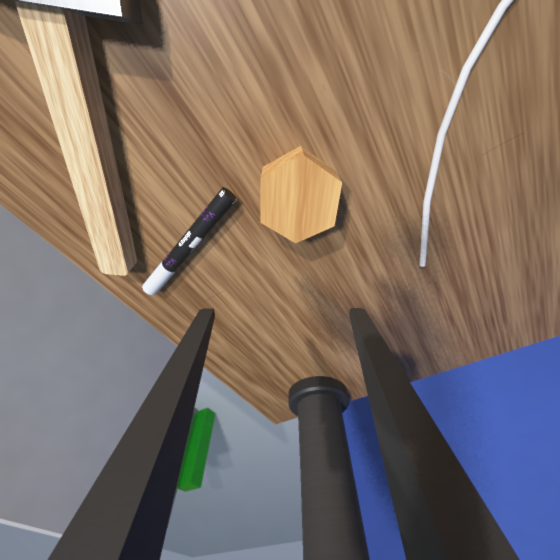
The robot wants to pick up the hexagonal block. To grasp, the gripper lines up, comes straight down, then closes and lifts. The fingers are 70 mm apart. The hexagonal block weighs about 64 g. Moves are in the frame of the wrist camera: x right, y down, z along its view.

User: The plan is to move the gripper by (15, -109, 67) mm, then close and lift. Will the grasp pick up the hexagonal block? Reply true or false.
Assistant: false

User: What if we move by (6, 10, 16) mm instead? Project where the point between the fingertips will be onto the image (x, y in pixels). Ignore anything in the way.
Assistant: (291, 325)

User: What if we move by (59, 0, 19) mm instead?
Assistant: (382, 307)

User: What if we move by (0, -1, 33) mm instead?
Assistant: (281, 304)
